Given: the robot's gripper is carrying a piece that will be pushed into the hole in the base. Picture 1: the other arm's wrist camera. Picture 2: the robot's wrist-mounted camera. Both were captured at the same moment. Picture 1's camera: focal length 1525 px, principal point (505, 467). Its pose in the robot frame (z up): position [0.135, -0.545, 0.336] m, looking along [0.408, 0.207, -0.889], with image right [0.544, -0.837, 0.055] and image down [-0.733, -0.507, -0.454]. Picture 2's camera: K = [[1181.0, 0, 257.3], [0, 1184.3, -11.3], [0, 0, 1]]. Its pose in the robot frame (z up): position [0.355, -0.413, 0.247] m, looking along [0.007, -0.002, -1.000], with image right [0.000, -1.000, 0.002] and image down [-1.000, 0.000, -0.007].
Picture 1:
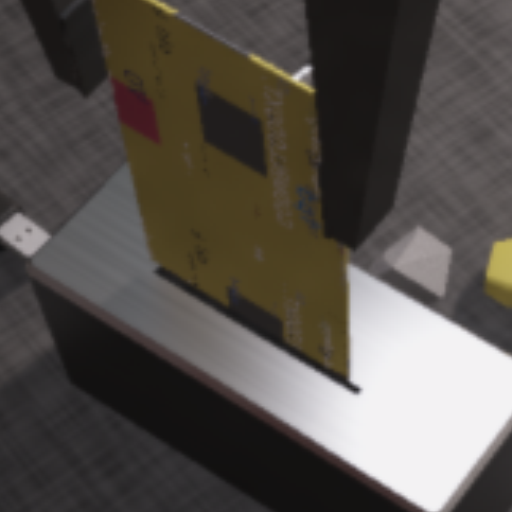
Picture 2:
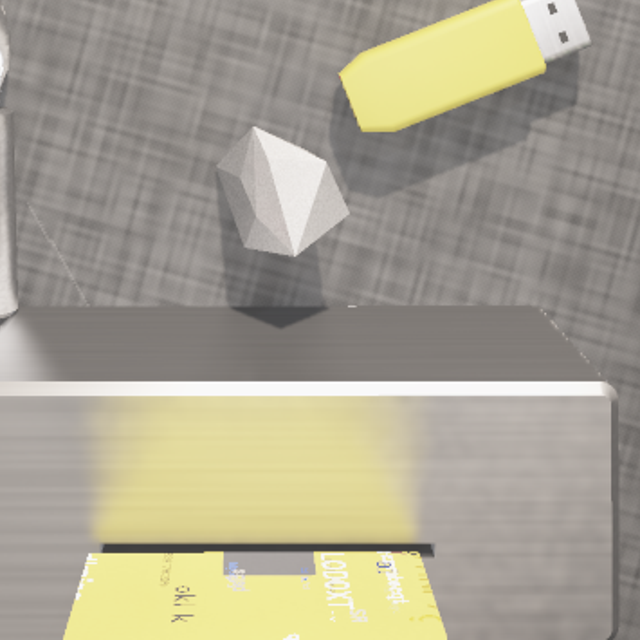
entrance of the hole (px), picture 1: (257, 329)
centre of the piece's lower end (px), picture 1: (249, 317)
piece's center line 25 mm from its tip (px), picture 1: (240, 249)
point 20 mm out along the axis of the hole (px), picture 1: (248, 278)
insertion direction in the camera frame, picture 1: [-0.06, 0.45, 0.89]
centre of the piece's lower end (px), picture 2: (254, 554)
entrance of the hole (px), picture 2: (267, 550)
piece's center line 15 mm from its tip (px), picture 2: (254, 599)
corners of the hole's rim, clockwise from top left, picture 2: (99, 543), (434, 543), (434, 558), (99, 558)
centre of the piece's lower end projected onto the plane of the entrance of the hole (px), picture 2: (254, 548)
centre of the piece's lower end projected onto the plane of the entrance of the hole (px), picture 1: (250, 323)

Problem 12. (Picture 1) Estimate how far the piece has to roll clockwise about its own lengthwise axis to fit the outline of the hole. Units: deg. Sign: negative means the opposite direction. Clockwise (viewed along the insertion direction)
0

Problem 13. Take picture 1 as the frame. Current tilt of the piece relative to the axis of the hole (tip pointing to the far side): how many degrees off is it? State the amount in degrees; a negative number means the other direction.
-1

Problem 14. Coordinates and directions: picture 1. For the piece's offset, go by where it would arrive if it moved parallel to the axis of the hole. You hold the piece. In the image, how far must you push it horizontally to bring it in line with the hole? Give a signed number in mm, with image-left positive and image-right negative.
-1.2 mm

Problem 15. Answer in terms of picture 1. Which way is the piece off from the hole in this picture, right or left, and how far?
Left, 1.2 mm

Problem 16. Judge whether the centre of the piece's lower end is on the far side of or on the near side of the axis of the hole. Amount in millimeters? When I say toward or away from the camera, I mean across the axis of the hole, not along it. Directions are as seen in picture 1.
1.9 mm to the far side

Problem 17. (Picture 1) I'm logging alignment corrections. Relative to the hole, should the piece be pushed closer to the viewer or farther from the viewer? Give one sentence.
It should be pushed closer to the viewer.
